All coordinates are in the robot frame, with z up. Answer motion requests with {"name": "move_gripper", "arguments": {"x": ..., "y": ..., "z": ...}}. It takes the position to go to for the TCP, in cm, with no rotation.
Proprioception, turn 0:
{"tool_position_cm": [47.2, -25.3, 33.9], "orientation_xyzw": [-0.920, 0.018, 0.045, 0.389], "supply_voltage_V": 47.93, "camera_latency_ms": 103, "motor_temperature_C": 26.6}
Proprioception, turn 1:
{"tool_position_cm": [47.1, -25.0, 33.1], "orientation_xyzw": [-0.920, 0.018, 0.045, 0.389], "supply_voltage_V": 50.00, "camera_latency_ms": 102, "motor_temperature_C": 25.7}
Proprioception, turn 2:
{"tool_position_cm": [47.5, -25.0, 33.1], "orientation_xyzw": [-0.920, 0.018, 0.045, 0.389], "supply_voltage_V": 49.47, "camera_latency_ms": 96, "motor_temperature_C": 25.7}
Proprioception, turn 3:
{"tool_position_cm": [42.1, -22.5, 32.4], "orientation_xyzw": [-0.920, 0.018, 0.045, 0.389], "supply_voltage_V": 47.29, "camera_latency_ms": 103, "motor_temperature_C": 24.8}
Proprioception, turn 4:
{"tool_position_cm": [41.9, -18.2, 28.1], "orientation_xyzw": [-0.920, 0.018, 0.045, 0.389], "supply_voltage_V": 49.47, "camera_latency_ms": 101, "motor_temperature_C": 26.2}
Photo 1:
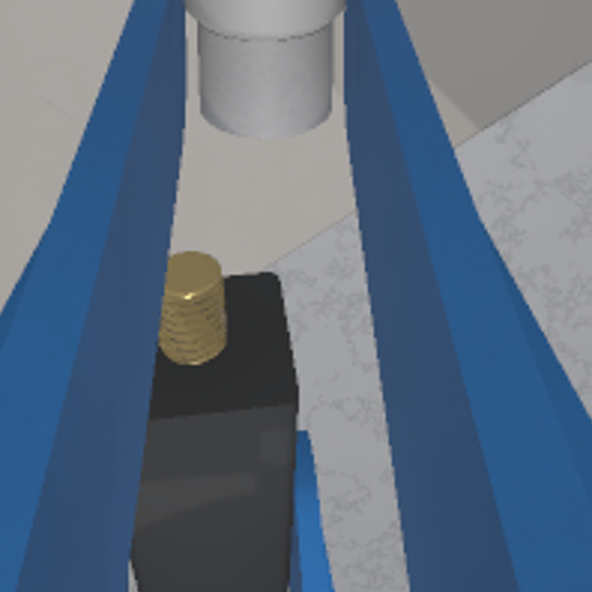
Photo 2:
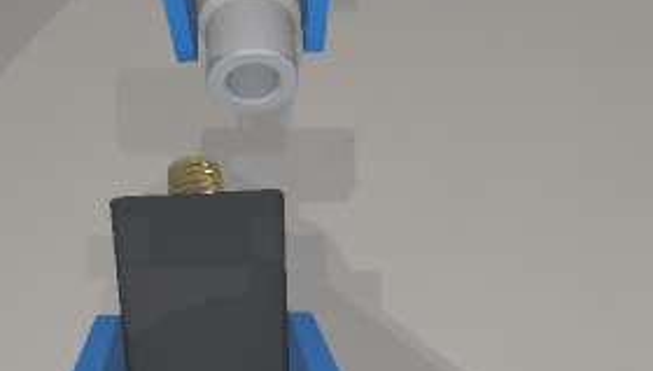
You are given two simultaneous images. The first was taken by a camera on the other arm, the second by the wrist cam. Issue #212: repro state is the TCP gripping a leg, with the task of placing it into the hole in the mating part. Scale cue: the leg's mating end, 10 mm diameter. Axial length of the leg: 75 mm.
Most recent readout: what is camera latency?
101 ms
